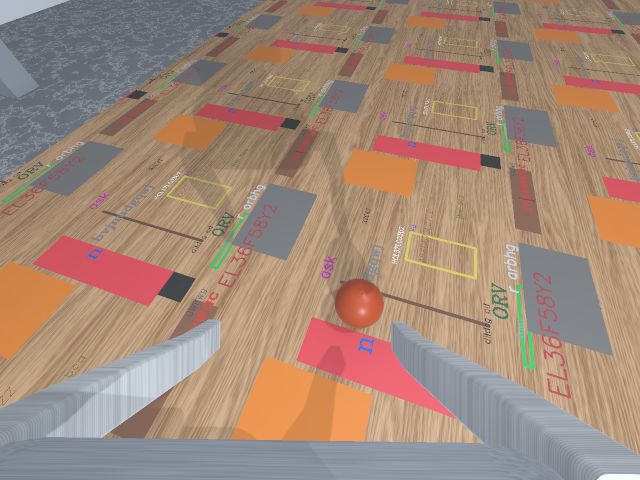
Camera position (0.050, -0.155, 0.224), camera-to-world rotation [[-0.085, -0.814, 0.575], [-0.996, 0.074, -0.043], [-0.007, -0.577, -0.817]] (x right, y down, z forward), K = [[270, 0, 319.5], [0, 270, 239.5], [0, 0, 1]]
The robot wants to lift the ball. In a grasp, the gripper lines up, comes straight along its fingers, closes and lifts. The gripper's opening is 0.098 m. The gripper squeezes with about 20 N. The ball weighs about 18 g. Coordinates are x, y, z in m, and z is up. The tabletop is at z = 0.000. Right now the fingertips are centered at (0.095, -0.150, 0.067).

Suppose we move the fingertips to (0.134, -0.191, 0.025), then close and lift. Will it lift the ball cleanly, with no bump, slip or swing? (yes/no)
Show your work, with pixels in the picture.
Open fingertips: (295, 295) and (420, 295)
Their height above the table: 0.025 m
Way in: clear.
The fingers overlap it by 0.017 m from their tips.
Width at the pads: 0.037 m
Once gripped, the pads press on it about 10° from head-on.
Weight: about 18 g
Center of mass: (358, 302)
The pads can hold that.
Answer: yes

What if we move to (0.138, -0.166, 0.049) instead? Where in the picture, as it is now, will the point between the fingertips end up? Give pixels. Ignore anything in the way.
(325, 280)

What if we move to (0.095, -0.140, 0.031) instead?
(293, 351)
